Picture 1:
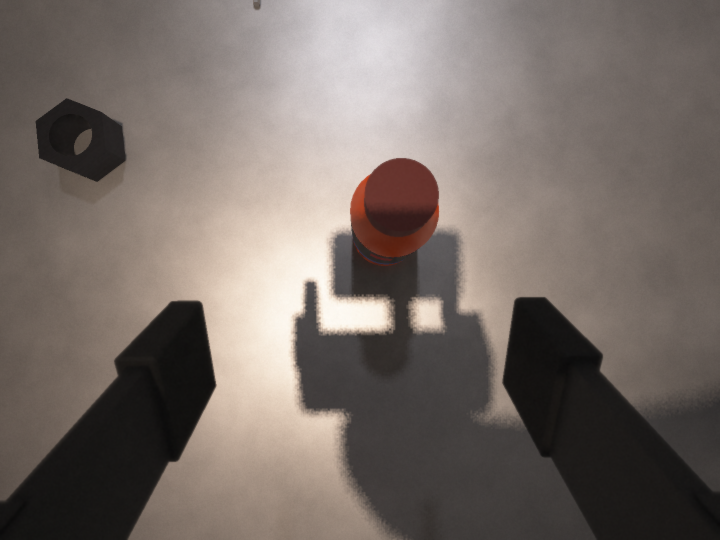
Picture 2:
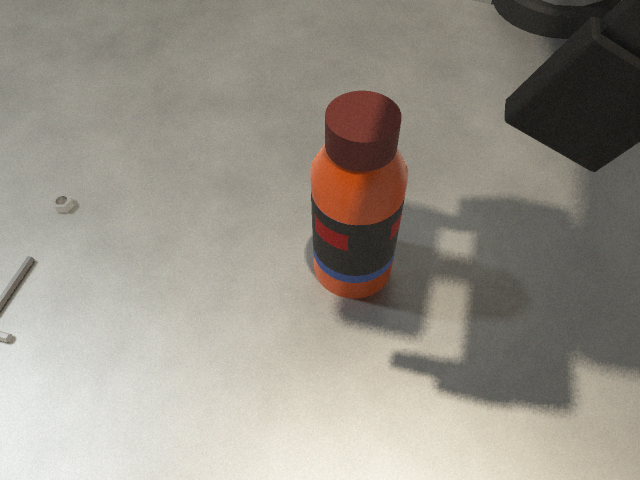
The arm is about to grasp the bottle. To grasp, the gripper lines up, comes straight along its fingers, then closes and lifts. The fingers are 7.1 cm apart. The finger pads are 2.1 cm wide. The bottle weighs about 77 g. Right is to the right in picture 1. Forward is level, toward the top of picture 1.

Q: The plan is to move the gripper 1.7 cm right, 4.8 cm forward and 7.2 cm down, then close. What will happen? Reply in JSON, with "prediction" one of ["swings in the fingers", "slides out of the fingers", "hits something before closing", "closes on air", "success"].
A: {"prediction": "success"}

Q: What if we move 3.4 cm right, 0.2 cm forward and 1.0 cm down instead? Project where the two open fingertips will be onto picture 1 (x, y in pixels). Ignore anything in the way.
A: (353, 334) and (619, 331)

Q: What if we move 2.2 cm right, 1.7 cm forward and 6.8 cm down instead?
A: (325, 282) and (498, 280)

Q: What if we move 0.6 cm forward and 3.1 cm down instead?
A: (247, 312) and (470, 310)

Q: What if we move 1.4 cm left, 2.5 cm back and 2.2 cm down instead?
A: (189, 424) and (434, 421)
